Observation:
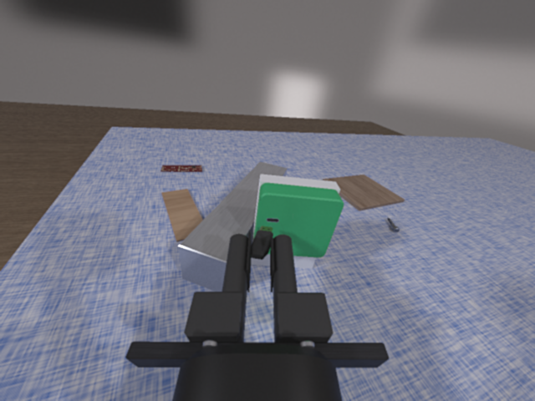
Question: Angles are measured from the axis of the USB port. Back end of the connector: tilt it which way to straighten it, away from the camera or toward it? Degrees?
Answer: Away from the camera, 8°
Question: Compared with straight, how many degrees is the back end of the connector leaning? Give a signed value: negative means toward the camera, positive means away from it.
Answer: -8°
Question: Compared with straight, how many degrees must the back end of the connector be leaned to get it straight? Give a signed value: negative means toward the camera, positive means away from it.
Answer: +8°
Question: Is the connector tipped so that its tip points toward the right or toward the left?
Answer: Its tip points toward the right.
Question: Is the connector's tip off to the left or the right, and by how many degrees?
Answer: The right, 11°
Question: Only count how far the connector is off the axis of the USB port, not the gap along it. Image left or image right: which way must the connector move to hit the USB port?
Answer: Image right
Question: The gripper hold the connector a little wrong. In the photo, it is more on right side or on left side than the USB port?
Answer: Left side
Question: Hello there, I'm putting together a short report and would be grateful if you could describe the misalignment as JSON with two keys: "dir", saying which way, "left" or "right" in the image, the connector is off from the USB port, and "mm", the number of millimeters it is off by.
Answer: {"dir": "left", "mm": 4.4}
